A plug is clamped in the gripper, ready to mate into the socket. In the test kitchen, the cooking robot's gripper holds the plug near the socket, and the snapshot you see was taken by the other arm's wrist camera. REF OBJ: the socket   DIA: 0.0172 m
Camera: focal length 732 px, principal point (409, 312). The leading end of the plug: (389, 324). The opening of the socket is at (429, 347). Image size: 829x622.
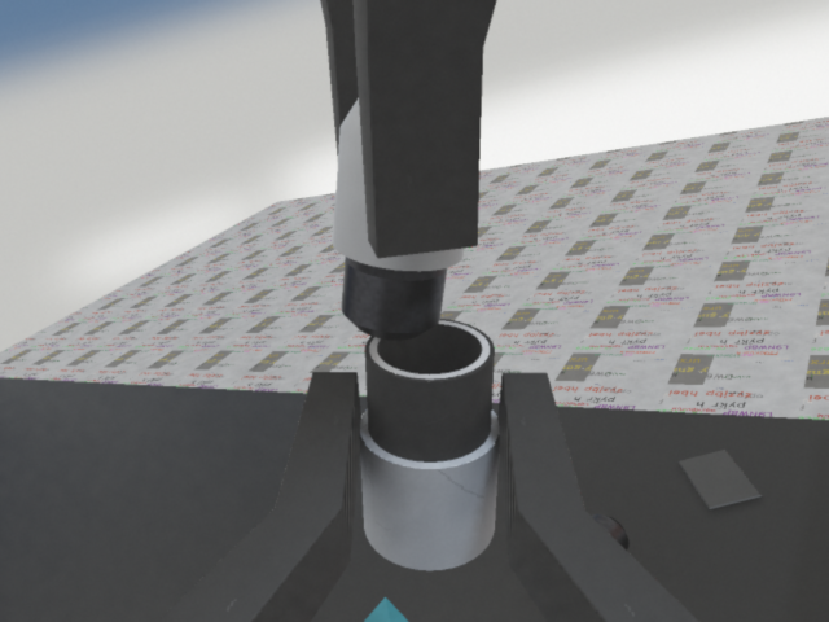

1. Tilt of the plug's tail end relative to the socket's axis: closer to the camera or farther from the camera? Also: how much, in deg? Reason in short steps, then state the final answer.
If it were straight, the plug would be seen about 63° from end-on
It's seen about 65° from end-on
Its tail end leans 65 - 63 = 2° farther from the camera, so its leading end points closer to the camera
So: 2 degrees farther
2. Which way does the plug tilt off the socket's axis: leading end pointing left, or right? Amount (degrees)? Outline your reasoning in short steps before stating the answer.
Leading end at (389, 324)
10 mm back along its center line: (395, 269)
If it were straight, that would be at (388, 270)
The difference has a component of 7.4 px right
At about 6.1 px/mm, that's 7.4 / 6.1 = 1.2 mm
Its tail end leans asin(1.2 / 10) = 7° that way, so its leading end points left
So: 7 degrees left
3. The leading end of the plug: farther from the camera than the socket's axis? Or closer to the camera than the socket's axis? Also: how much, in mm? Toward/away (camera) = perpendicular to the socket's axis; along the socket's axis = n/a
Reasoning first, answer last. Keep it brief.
Leading end at (389, 324), socket at (429, 347)
Gap along the axis ≈ 0.9 mm
Pushed straight in, it lands at (389, 329)
Its miss has a component of 18.5 px farther from the camera
Scale that way ≈ 2.88 px/mm
Offset = 18.5 / 2.88 = 6.4 mm
So: 6.4 mm farther
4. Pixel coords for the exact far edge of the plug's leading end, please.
(389, 310)
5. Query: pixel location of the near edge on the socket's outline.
(431, 375)
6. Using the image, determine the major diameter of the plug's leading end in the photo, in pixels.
69
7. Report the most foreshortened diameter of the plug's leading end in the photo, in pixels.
29
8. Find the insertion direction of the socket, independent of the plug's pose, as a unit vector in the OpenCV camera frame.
[0.01, 0.89, 0.45]
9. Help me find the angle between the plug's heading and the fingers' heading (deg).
9
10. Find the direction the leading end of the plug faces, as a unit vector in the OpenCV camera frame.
[-0.11, 0.91, 0.40]
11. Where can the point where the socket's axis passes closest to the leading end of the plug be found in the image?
(429, 342)
